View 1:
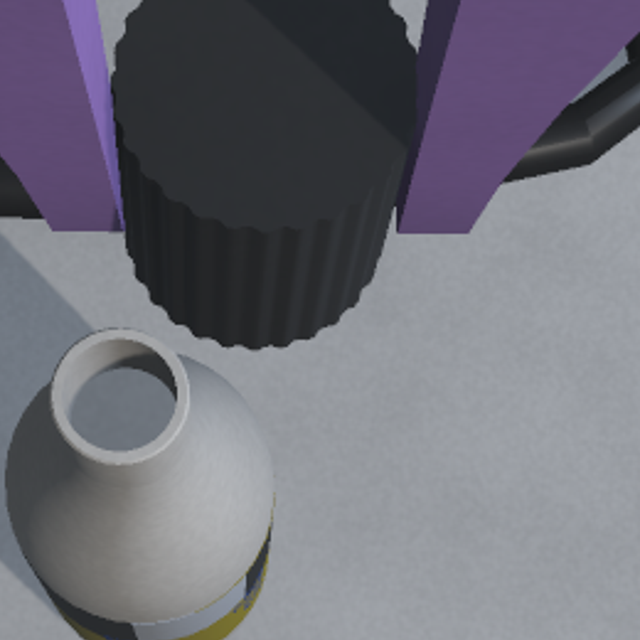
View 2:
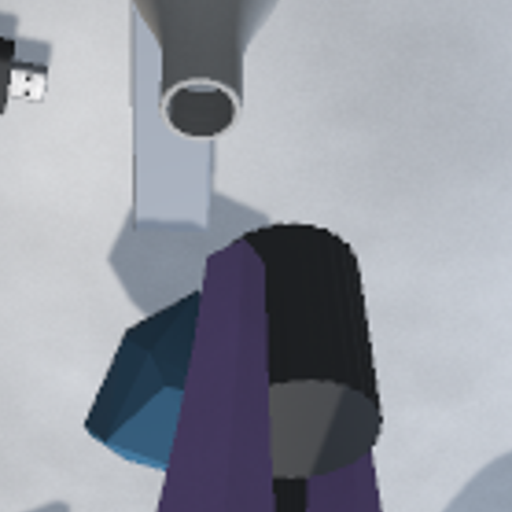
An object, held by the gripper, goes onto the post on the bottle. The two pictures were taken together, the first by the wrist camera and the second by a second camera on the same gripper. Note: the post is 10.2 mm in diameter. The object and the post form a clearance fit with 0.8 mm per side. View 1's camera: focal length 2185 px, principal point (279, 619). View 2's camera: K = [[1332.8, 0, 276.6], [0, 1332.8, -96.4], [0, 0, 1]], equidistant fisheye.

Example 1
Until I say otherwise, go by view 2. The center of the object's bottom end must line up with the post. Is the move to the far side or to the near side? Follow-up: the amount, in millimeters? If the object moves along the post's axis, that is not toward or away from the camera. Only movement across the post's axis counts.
near side, 5 mm
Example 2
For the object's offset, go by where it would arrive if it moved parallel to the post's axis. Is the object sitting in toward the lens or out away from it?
out
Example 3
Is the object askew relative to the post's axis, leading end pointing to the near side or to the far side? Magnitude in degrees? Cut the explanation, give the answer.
0°
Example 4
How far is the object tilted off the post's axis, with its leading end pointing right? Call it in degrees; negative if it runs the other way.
-2
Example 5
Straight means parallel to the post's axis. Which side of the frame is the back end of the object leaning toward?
Right
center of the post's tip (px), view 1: (119, 395)
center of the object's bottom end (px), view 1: (254, 224)
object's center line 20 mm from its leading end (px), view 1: (264, 99)
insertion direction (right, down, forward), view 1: [-0.02, 0.12, 0.99]
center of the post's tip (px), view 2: (200, 110)
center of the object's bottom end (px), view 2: (286, 275)
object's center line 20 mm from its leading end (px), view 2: (299, 414)
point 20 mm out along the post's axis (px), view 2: (196, 223)
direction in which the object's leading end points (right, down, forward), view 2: [-0.06, -0.49, 0.87]
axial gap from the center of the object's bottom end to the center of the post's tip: 23 mm
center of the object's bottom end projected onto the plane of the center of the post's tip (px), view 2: (280, 141)
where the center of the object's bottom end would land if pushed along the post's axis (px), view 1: (251, 320)
